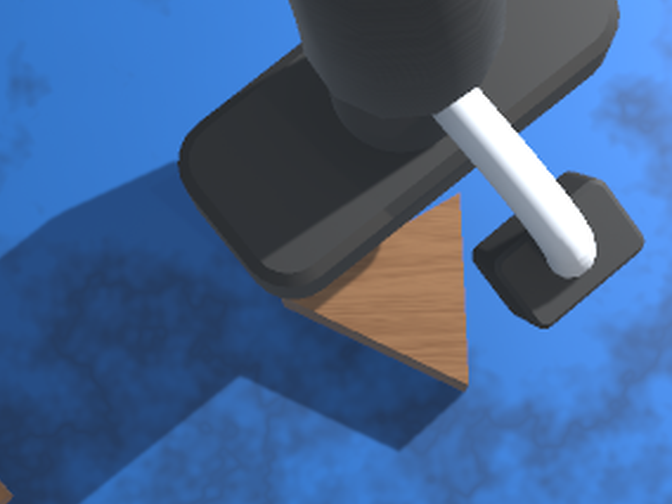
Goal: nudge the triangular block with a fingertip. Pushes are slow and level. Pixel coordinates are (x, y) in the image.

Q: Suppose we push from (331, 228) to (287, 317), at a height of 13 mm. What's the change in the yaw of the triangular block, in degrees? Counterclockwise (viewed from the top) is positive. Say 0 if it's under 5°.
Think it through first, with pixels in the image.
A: In the image, it goes mostly down.
The center of mass is at (402, 296).
The push's line passes left of the center of mass.
Pushing down, left of the center of mass, turns it counterclockwise.
Answer: 18
